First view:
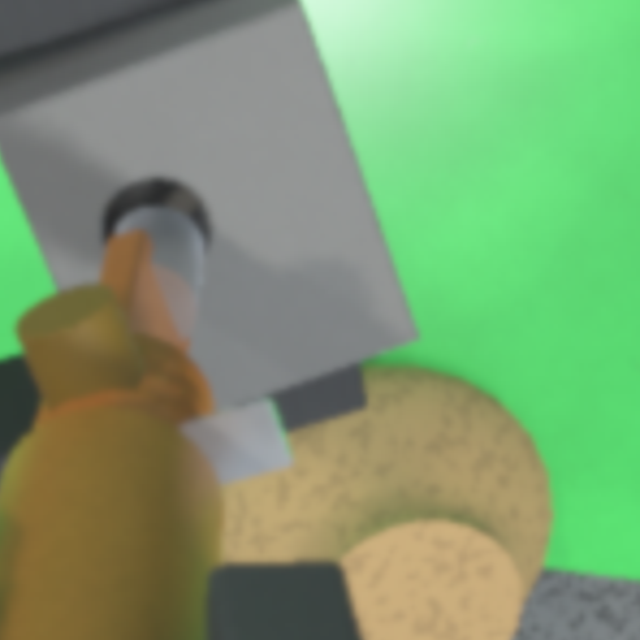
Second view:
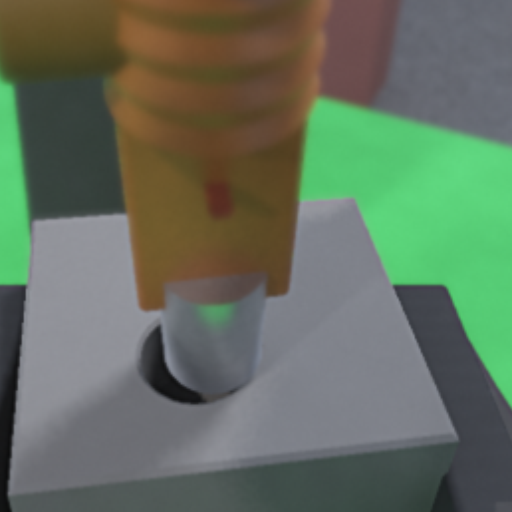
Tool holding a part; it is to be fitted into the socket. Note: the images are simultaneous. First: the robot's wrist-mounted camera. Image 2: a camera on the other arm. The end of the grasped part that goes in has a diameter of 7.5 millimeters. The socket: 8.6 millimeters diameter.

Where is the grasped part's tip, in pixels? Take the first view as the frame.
(157, 247)

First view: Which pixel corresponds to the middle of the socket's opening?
(156, 229)

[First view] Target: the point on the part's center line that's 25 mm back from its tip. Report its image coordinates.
(131, 394)

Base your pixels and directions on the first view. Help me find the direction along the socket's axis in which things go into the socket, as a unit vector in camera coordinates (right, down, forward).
[-0.04, -0.36, 0.93]

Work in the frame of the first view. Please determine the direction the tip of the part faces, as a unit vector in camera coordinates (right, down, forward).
[0.10, -0.37, 0.92]

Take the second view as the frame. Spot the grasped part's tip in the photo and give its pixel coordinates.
(213, 350)

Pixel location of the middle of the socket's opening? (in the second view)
(195, 353)

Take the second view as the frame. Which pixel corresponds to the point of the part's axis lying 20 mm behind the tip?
(212, 171)

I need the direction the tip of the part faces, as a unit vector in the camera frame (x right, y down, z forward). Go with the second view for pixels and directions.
[-0.01, 0.72, 0.69]

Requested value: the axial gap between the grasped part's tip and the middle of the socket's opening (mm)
0.7

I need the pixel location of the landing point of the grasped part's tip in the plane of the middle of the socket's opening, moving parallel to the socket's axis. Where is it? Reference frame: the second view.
(212, 355)

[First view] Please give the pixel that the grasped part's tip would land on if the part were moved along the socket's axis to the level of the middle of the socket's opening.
(156, 244)

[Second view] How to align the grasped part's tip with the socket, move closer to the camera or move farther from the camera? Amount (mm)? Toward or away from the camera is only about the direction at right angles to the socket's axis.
0.2 mm farther

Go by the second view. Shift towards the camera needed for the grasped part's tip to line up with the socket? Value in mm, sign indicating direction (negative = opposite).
-0.2

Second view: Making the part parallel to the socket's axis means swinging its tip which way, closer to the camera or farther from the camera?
Closer

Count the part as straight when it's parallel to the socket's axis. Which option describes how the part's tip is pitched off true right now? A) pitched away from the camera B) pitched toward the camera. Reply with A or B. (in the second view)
A

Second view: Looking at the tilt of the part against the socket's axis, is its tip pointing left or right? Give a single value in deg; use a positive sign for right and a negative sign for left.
+1

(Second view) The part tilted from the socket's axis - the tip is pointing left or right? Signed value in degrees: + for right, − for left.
+1

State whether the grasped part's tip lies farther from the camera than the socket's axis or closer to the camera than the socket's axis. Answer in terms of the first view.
Farther
